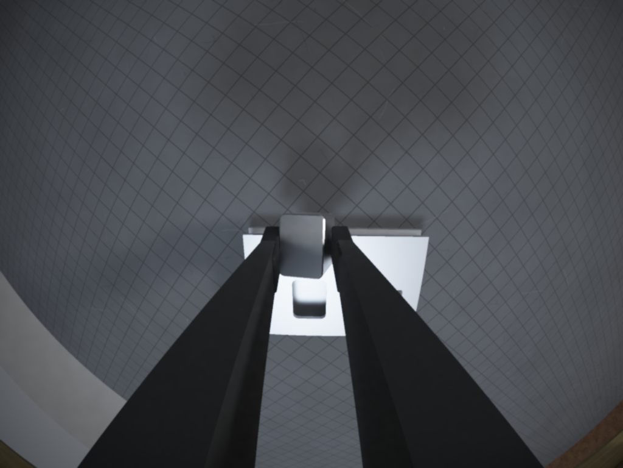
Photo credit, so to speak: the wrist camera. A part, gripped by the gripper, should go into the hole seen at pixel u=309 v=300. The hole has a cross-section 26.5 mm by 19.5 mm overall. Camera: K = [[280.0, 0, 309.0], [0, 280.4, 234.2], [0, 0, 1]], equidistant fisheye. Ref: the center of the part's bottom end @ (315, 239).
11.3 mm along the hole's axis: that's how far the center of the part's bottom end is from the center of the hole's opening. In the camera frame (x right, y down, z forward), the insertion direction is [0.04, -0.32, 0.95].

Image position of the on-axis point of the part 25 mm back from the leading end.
(301, 246)
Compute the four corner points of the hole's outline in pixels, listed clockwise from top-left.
(291, 279), (327, 280), (325, 319), (292, 318)
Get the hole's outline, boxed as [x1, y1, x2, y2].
[291, 279, 327, 319]
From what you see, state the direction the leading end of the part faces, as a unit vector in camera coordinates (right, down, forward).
[0.23, -0.10, 0.97]
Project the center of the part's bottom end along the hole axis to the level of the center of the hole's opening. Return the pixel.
(315, 231)
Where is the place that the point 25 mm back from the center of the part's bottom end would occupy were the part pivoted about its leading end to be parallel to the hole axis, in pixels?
(313, 260)
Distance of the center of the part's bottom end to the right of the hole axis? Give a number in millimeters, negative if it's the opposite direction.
1
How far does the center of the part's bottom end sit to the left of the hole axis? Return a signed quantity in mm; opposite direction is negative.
-1
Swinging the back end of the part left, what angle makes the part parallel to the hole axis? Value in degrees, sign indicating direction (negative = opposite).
-12
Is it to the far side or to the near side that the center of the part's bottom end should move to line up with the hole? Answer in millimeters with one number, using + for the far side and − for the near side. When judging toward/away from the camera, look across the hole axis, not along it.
41
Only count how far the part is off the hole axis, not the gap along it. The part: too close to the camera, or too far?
Too close
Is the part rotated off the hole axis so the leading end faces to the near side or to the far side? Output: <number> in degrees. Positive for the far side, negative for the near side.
12
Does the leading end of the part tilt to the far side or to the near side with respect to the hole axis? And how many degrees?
far side, 12°
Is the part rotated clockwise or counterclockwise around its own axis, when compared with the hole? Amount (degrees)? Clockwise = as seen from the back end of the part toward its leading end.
0°
